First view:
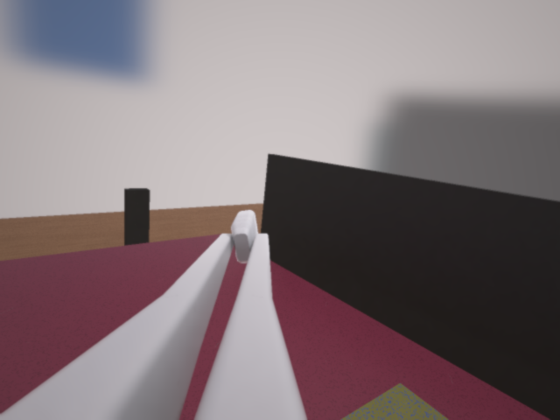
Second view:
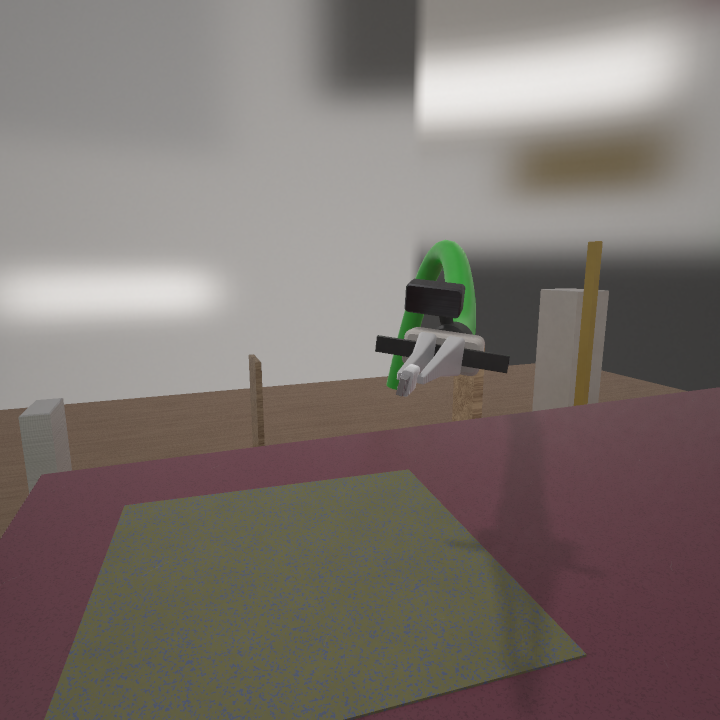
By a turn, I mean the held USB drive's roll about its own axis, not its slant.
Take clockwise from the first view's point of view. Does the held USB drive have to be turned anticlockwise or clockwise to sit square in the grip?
Clockwise

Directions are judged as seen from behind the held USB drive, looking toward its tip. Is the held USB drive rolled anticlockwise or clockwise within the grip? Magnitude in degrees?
Anticlockwise, 8°

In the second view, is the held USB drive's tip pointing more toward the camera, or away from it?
Toward

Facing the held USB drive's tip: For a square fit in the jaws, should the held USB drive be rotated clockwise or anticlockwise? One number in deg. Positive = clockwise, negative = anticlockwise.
-8

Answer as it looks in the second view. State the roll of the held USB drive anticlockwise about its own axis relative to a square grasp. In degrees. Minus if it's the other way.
-8

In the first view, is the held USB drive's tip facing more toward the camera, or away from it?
Away
